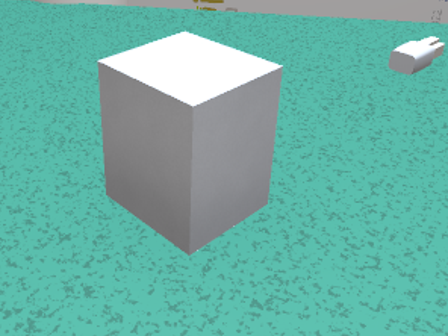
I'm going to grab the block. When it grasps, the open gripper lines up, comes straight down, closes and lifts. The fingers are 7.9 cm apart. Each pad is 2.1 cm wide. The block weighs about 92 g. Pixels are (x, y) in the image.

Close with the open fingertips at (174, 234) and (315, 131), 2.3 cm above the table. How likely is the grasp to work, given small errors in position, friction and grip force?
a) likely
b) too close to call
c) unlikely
a
